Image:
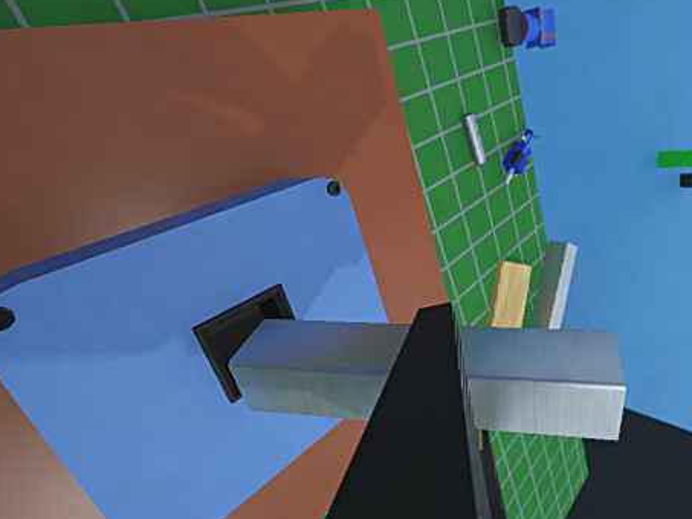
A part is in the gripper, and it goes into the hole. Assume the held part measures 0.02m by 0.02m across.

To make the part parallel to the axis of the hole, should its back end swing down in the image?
yes

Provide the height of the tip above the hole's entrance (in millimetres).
7.3 mm

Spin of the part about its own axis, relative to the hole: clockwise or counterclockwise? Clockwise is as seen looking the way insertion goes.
counterclockwise

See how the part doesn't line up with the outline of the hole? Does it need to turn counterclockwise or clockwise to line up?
clockwise

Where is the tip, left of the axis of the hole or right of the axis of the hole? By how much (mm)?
left, 3.0 mm

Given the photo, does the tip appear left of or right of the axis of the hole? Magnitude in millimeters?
left, 3.0 mm

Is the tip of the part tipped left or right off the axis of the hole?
left

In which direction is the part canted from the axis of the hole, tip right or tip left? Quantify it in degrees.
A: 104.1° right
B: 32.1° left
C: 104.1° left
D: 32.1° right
B

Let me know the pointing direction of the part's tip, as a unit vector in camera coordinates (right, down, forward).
[-0.98, 0.00, 0.18]

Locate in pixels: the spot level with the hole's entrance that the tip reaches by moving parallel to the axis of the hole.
[248, 356]

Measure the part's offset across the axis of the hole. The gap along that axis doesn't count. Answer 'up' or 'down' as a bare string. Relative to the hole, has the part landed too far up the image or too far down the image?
down

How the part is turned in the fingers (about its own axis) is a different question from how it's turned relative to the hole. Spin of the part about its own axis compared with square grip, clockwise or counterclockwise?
counterclockwise

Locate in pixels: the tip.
[258, 363]

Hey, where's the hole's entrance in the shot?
[257, 342]

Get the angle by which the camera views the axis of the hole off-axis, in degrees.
29.2°

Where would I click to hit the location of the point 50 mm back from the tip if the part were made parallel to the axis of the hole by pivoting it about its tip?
[354, 429]
